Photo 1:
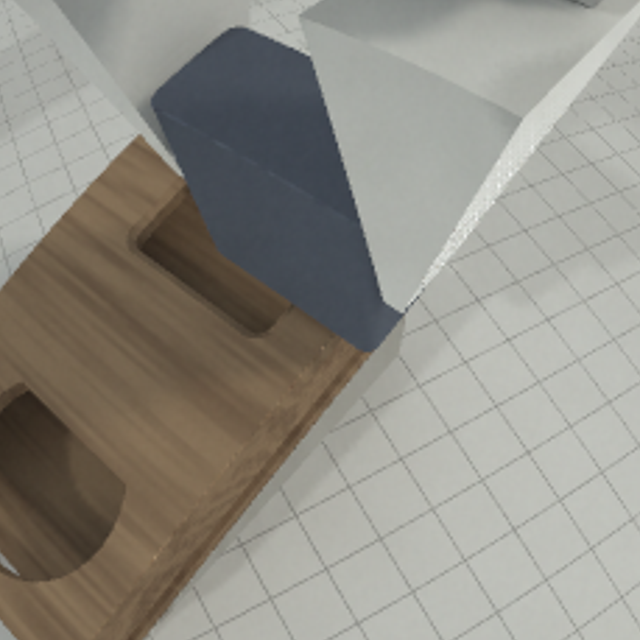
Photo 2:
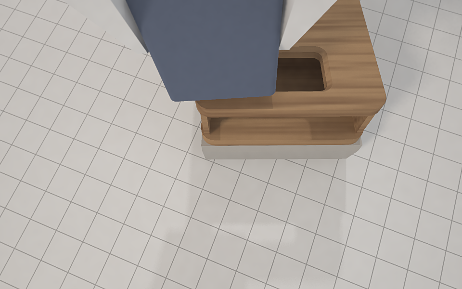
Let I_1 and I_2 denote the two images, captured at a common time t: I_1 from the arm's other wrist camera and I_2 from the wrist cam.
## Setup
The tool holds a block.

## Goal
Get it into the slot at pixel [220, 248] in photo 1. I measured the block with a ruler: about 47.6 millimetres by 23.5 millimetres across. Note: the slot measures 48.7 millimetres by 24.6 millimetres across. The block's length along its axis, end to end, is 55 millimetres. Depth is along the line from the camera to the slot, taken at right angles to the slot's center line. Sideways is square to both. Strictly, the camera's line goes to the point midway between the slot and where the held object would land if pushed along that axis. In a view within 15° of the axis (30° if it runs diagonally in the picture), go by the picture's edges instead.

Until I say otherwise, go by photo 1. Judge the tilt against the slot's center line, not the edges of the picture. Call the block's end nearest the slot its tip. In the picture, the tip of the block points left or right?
left

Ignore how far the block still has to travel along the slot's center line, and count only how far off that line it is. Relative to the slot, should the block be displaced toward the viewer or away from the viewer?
Away from the viewer

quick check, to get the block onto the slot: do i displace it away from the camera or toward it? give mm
away from the camera, 18.3 mm

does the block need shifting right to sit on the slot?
no

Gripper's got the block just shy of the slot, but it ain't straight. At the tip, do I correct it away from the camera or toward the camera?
Toward
